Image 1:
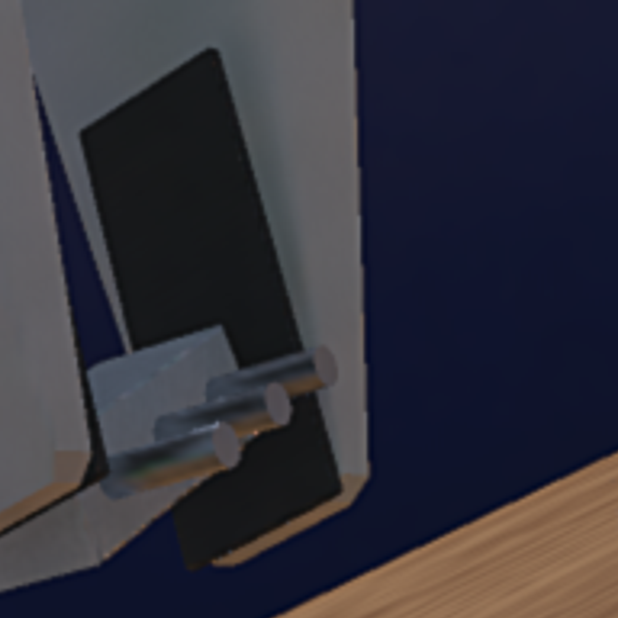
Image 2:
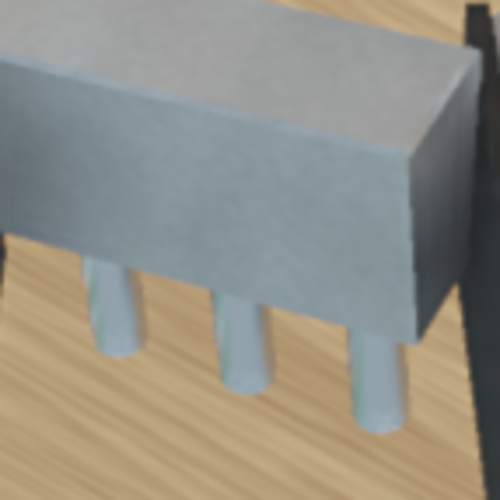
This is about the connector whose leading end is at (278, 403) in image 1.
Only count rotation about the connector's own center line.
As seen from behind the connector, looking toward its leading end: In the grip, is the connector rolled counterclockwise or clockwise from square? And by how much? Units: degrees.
clockwise, 26 degrees
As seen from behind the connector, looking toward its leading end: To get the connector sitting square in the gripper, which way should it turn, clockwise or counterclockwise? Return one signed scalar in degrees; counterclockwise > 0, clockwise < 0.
26
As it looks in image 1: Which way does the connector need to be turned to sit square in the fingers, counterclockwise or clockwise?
clockwise
